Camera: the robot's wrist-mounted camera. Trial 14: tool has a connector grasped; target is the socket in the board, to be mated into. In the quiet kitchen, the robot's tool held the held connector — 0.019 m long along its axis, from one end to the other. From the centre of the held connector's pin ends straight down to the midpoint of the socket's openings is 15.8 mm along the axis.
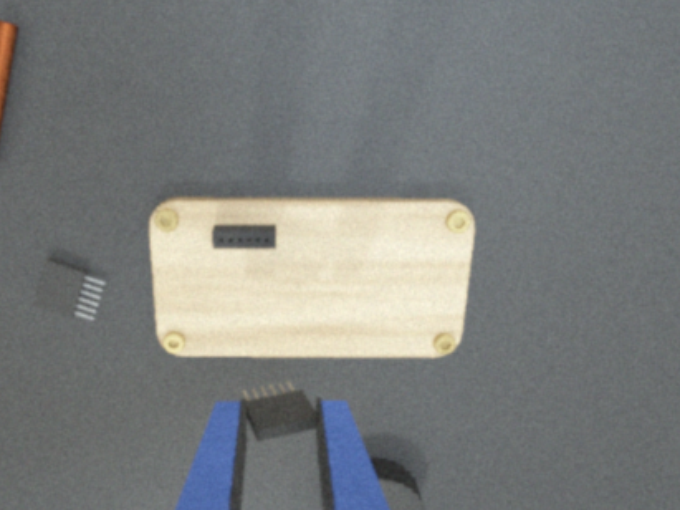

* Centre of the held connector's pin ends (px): [266, 387]
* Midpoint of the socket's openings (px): [244, 240]
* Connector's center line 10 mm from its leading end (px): [277, 408]
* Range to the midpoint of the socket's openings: 16.0 cm
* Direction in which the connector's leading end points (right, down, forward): [-0.32, -0.37, 0.87]
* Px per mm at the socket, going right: 3.6

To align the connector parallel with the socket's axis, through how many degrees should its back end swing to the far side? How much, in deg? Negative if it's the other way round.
-2

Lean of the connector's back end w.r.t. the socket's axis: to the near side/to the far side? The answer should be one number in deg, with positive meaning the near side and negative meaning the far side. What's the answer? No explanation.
-2

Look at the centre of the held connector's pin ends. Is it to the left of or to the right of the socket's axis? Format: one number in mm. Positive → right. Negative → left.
10

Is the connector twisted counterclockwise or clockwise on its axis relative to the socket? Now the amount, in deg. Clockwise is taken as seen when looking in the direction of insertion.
1° counterclockwise

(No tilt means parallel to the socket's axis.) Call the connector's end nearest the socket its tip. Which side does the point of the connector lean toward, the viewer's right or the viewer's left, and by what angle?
The viewer's left, 19°

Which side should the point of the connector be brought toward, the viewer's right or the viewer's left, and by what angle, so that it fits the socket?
The viewer's right, 19°

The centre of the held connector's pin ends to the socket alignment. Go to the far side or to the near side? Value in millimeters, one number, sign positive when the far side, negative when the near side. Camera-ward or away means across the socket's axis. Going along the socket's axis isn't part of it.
-37

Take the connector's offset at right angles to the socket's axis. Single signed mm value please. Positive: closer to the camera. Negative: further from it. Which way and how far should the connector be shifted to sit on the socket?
37
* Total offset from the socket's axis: 38 mm
